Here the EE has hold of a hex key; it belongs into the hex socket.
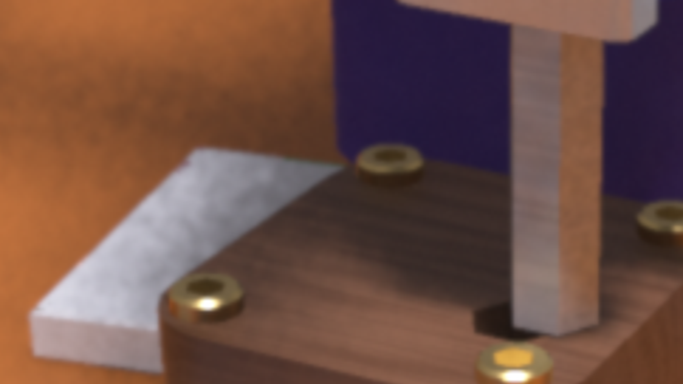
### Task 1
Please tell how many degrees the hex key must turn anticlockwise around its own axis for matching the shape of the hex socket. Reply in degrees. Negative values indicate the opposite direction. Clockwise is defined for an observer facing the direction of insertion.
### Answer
0
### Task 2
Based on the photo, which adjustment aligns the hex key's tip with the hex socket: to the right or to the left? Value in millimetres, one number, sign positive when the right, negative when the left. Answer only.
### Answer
-3.4
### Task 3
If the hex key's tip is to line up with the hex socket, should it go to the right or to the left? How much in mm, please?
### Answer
3.4 mm left
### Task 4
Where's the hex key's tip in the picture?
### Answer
(554, 319)
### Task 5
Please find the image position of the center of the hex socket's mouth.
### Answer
(516, 321)
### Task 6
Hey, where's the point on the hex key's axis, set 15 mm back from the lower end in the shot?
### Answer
(555, 163)
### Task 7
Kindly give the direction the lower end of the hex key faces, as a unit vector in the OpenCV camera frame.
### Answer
[-0.04, 0.85, 0.53]
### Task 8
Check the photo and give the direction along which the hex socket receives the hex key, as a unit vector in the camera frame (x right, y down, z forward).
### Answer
[-0.04, 0.85, 0.53]
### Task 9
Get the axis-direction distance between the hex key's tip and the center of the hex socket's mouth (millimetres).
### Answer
0.2
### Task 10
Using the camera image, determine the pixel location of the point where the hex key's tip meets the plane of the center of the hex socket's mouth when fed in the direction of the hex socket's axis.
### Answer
(554, 320)
